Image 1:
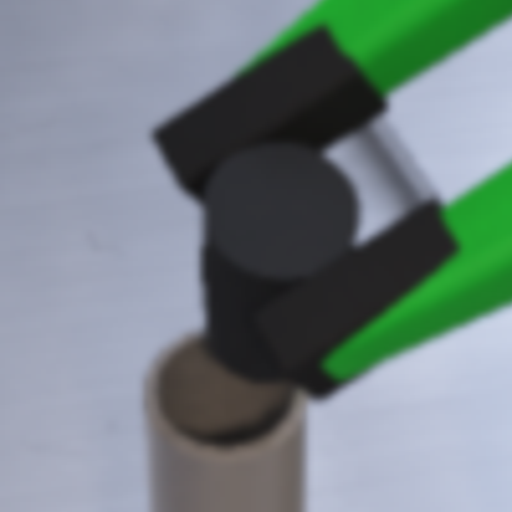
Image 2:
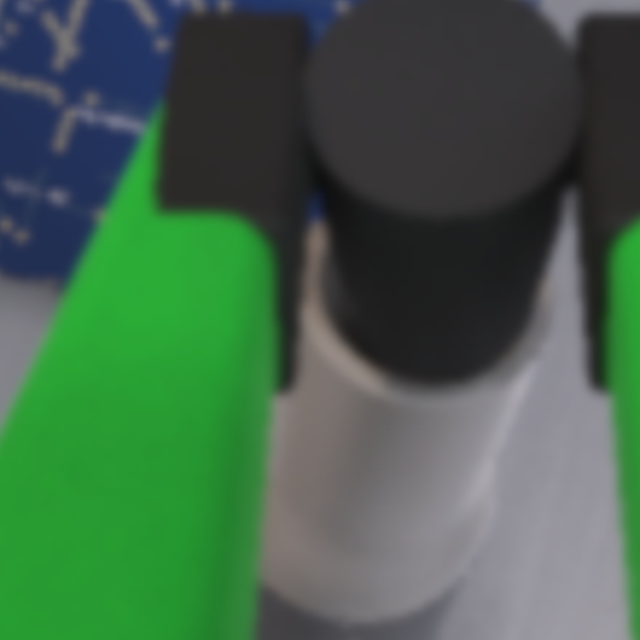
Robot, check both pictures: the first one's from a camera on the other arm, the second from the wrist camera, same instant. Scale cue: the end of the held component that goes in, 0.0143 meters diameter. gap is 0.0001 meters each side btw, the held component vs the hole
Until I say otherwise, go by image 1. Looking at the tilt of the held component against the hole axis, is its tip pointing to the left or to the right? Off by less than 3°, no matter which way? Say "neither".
left
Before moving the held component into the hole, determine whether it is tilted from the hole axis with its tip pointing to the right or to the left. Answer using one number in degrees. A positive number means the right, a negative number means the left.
-4
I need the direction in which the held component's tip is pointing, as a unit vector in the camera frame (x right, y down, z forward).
[-0.09, 0.57, 0.82]
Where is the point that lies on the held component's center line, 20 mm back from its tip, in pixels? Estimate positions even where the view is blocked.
[279, 231]
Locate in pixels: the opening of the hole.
[225, 388]
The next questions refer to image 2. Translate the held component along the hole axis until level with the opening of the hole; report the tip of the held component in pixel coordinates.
[426, 343]
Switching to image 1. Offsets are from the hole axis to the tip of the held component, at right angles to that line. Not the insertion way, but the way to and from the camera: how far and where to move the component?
2 mm closer to the camera
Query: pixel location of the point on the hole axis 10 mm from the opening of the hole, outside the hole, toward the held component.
[224, 329]
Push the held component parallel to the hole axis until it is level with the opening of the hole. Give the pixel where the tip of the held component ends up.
[263, 374]
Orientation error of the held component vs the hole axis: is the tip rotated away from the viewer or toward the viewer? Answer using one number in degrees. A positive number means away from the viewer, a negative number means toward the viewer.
8
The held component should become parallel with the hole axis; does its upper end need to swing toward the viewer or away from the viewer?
away
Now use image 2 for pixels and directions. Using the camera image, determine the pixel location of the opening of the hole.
[428, 284]
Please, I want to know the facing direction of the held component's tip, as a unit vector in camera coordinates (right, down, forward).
[-0.05, 0.52, 0.86]
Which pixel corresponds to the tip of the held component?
[442, 294]
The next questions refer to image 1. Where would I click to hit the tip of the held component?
[263, 333]
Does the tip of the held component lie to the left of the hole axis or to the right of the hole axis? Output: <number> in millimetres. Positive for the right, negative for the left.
4
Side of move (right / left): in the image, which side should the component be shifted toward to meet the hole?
Left
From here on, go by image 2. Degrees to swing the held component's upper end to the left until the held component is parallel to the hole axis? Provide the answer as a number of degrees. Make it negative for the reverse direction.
-8
